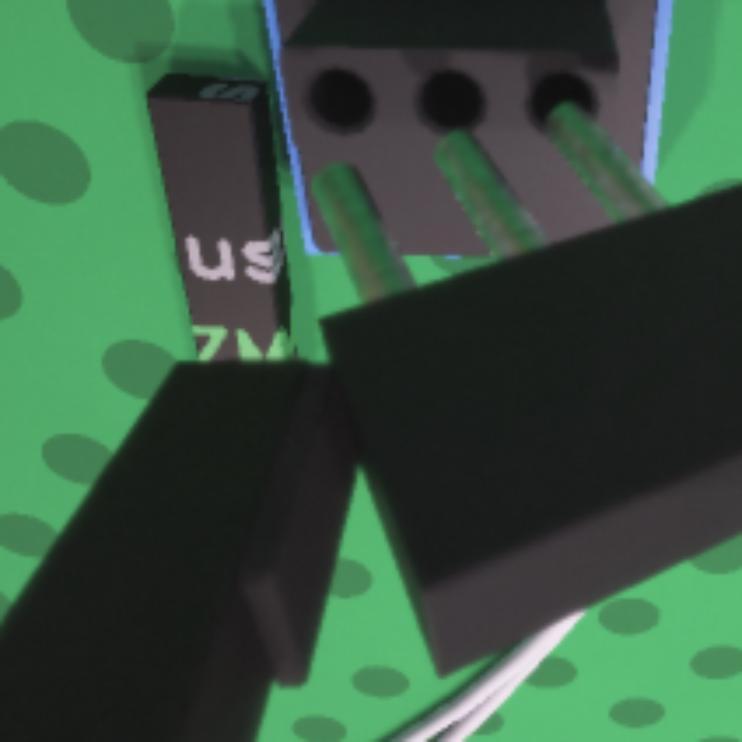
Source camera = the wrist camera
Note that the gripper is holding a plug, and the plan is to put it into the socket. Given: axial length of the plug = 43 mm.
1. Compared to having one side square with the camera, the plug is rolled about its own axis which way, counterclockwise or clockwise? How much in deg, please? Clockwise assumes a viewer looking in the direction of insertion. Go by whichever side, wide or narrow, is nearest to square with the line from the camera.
24° clockwise

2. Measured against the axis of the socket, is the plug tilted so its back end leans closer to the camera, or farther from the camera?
Farther

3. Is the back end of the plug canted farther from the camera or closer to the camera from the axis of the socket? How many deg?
4° farther

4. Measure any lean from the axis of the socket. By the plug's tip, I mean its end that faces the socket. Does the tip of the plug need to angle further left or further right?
Further right

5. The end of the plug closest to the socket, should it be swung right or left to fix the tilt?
It should be swung right.

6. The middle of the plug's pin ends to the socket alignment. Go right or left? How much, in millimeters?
2 mm left

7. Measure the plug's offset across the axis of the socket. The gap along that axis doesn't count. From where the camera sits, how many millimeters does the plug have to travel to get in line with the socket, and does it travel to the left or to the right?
2 mm, to the left

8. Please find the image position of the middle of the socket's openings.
(450, 102)

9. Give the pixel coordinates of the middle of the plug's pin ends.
(456, 151)

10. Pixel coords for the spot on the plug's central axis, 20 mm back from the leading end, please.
(544, 284)

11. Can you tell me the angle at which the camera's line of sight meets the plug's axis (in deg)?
41

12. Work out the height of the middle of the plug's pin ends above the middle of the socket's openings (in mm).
10

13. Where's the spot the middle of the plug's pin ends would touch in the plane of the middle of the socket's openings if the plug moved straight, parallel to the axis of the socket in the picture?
(464, 111)

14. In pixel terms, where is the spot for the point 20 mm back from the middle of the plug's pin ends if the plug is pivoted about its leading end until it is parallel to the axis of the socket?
(434, 264)
